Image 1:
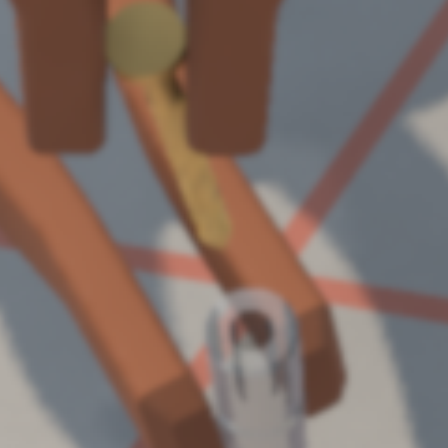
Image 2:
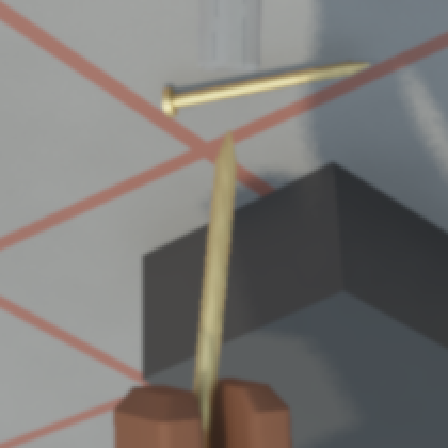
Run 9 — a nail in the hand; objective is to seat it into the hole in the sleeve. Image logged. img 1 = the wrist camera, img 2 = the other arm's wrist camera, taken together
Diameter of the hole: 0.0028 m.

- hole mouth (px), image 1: (251, 330)
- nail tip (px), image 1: (222, 248)
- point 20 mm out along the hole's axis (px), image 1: (237, 208)
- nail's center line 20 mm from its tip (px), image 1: (172, 115)
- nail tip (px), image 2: (229, 130)
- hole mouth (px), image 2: (228, 69)
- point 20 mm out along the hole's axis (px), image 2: (225, 286)
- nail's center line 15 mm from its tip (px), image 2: (213, 296)
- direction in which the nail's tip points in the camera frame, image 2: [0.11, -0.97, 0.20]
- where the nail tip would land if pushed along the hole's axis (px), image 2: (230, 66)
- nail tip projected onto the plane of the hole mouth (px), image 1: (226, 282)

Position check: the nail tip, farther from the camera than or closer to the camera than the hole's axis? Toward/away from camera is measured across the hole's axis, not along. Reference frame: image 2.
closer

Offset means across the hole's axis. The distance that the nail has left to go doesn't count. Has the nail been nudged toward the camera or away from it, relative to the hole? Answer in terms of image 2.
Toward it

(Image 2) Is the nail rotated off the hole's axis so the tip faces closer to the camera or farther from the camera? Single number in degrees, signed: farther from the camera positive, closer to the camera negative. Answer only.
2

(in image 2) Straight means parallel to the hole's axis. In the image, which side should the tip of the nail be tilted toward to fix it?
Left

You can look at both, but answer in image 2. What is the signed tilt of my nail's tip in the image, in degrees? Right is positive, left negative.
4°
